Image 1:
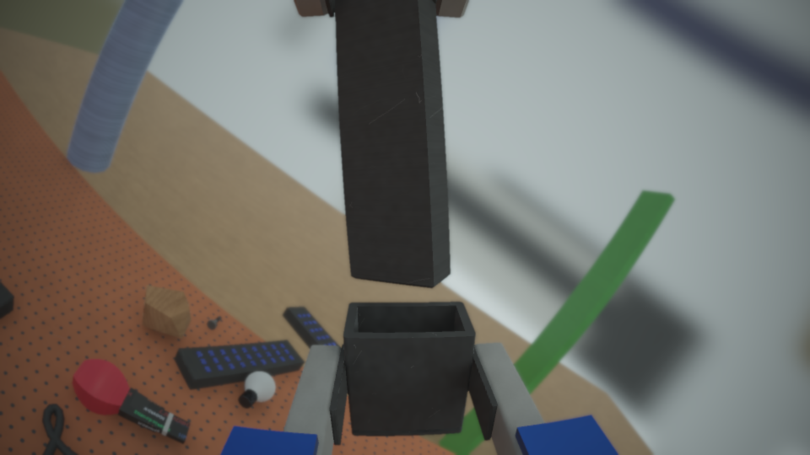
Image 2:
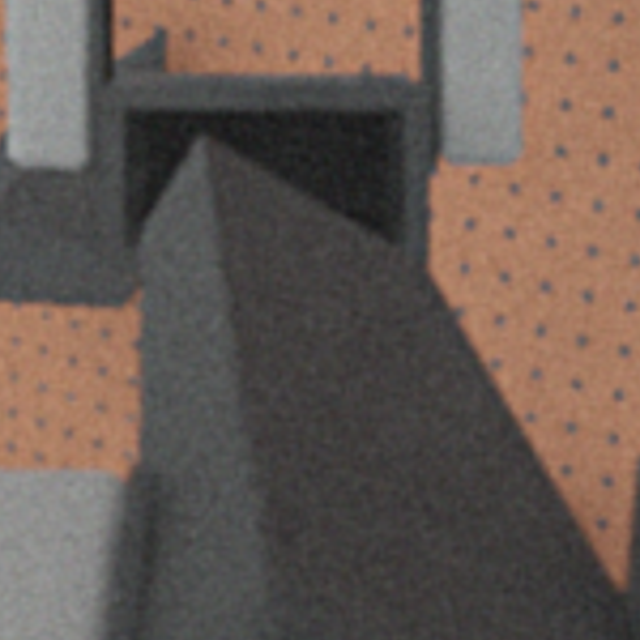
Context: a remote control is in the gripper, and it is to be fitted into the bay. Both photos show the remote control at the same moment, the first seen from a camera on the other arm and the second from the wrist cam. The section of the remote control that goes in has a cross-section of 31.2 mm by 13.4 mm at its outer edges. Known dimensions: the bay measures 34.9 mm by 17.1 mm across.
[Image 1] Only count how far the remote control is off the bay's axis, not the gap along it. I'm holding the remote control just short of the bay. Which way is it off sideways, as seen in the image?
Left.
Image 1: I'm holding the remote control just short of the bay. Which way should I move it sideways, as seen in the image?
Right.
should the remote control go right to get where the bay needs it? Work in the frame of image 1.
yes
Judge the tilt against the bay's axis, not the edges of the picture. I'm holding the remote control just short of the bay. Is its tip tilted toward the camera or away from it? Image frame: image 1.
Toward the camera.
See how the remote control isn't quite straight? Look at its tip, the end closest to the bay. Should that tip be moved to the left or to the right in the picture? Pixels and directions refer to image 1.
Left
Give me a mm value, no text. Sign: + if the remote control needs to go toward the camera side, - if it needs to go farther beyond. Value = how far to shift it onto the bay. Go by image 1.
7
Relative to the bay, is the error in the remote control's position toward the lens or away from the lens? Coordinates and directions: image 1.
Away from the lens
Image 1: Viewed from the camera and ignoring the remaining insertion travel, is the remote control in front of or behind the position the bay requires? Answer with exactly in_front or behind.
behind
